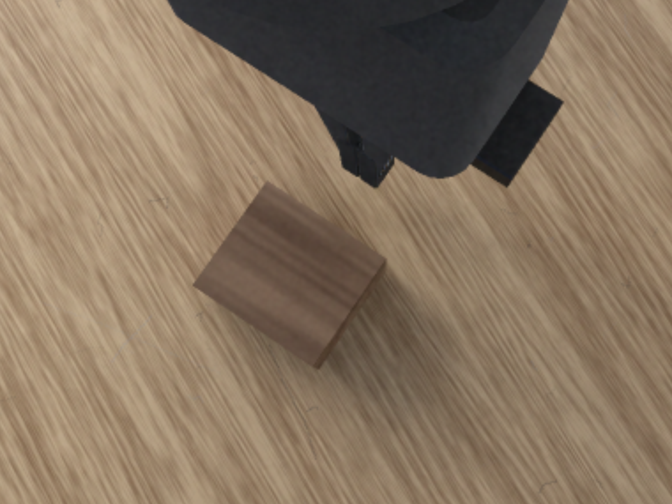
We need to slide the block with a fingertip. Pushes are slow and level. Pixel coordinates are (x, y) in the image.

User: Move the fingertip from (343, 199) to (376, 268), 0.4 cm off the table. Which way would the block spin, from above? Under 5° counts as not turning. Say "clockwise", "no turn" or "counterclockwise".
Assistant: clockwise
